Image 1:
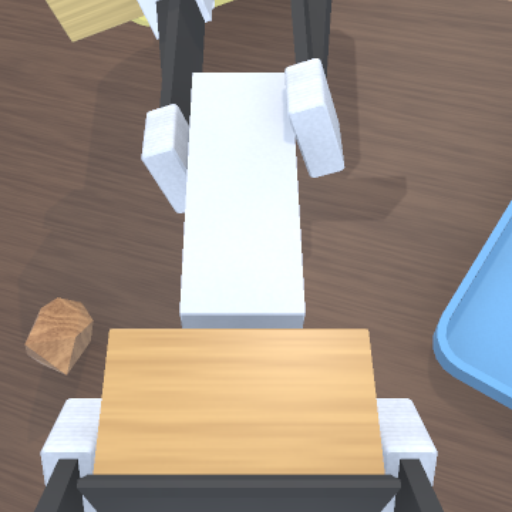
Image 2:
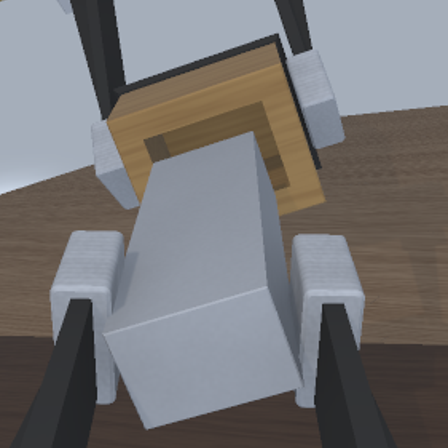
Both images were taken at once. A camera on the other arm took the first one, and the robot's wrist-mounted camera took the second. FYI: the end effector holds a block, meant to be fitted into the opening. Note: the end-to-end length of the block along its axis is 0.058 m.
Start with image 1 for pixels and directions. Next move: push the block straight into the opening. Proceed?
Yes. It's lined up and straight, so guide it straight in.

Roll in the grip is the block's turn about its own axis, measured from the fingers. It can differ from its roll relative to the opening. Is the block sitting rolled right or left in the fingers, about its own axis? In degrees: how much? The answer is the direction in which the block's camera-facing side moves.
Right, 20.3°
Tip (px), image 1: (242,335)
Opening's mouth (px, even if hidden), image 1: (239,372)
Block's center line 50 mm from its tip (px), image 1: (241,127)
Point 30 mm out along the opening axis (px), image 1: (239,229)
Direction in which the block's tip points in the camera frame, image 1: [0.00, 0.87, -0.49]
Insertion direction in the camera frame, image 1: [0.00, 0.87, -0.49]
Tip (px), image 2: (214,179)
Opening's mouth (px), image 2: (217,163)
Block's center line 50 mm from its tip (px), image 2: (206,322)
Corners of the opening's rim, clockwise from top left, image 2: (143,139), (261,100), (290,186), (175,222)
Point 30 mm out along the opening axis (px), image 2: (214,226)
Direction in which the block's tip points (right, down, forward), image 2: [0.04, -0.31, 0.95]
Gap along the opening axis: 7 mm
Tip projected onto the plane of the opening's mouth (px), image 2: (215,166)
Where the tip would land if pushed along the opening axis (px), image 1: (242,374)

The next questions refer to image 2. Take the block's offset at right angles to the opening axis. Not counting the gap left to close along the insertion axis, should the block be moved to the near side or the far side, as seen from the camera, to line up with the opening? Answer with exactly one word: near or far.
near

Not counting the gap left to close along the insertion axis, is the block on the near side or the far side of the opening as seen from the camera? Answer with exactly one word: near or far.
far

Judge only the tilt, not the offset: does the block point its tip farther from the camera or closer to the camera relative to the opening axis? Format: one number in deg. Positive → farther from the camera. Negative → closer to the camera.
0.0
